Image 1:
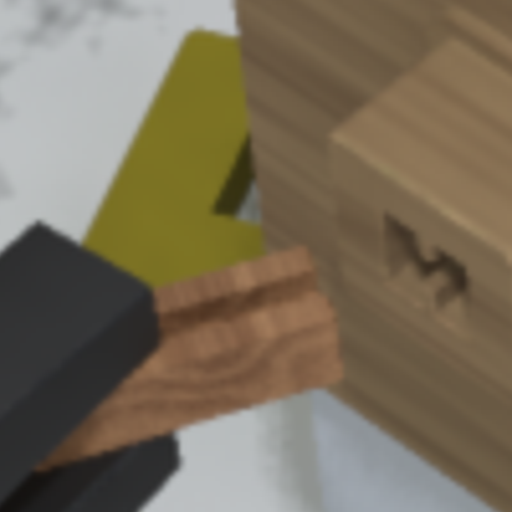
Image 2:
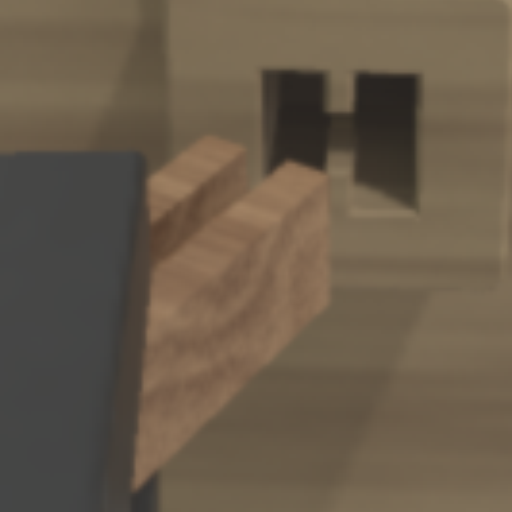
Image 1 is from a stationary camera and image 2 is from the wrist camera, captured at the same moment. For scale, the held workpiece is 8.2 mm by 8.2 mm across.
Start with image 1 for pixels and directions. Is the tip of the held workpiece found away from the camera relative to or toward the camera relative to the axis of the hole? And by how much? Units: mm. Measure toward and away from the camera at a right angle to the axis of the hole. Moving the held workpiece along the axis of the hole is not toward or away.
Away, 2 mm

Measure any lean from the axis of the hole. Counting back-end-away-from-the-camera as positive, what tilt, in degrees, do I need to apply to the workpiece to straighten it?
-16.2 degrees

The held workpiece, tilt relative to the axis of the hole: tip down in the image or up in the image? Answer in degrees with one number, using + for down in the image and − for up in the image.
+23.8

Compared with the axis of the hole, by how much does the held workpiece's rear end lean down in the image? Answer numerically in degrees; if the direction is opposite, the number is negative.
-23.8
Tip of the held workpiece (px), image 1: (326, 312)
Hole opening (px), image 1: (424, 275)
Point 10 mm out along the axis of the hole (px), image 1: (339, 347)
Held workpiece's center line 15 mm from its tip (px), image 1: (148, 364)
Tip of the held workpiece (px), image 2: (271, 215)
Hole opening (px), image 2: (338, 143)
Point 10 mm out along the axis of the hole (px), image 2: (329, 236)
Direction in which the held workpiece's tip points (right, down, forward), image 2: [0.52, -0.32, 0.79]
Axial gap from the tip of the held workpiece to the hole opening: 8 mm
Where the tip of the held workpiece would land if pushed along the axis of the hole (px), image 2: (282, 142)
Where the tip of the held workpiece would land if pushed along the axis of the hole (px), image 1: (394, 254)

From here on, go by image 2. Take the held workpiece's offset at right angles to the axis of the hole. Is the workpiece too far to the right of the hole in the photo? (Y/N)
N

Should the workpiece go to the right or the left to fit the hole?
It should go to the right.
